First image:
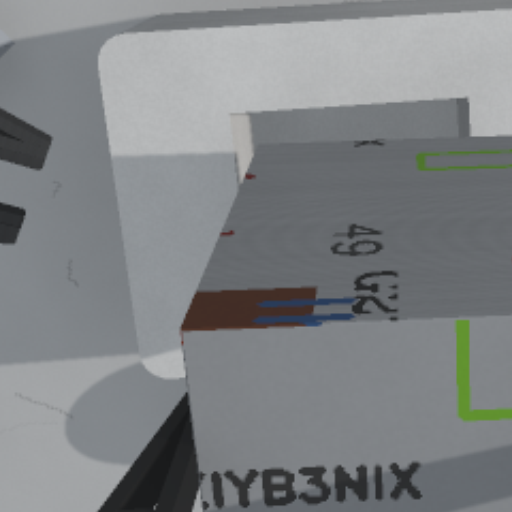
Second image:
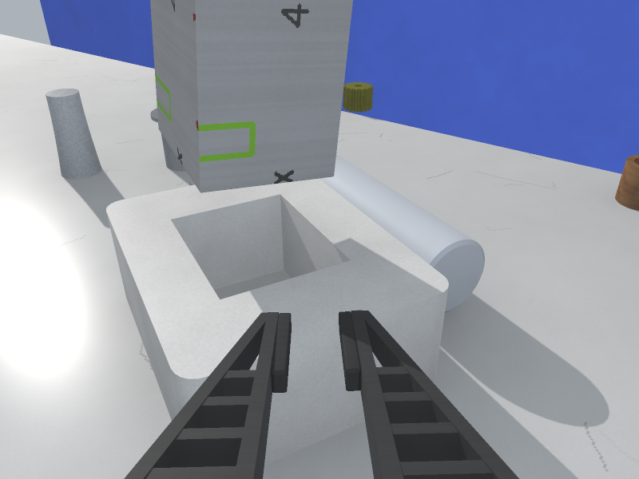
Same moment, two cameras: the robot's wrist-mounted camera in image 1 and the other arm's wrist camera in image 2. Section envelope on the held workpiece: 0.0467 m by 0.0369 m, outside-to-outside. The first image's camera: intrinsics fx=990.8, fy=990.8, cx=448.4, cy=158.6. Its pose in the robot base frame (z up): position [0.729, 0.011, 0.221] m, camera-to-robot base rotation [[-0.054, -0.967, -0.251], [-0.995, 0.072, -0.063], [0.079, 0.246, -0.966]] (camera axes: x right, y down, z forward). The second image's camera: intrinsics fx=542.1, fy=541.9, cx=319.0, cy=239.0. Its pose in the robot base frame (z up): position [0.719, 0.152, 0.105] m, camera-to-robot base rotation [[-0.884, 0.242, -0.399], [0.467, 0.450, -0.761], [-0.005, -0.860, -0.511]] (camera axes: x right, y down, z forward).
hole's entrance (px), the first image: (357, 196)
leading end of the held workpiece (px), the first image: (393, 234)
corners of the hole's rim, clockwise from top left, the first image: (229, 113), (468, 97), (477, 274), (249, 292)
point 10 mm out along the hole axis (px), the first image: (356, 210)
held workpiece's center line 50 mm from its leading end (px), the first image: (392, 380)
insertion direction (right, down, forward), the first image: [-0.08, -0.25, 0.97]
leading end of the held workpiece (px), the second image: (240, 151)
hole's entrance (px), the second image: (254, 238)
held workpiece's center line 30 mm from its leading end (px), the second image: (242, 44)
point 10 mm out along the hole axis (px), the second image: (252, 209)
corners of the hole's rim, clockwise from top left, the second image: (170, 219), (280, 194), (350, 260), (219, 299)
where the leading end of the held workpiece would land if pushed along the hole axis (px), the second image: (247, 228)
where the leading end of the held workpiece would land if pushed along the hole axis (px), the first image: (390, 195)
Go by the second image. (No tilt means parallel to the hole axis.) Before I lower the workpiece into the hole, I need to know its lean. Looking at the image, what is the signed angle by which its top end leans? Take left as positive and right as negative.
-5°
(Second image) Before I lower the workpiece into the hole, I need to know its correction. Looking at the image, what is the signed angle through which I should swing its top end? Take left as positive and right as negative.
5°
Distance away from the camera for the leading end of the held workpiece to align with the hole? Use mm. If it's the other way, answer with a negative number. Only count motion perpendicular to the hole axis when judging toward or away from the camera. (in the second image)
-6.7
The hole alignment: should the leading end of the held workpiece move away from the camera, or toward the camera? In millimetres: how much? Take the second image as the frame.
toward, 6.7 mm
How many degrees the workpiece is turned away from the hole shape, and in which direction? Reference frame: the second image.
2° clockwise
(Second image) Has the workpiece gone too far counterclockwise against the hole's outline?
No
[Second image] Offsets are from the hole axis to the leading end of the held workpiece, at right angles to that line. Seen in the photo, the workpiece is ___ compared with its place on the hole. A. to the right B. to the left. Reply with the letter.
B
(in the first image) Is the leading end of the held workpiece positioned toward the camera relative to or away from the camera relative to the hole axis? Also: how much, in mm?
toward, 0.1 mm
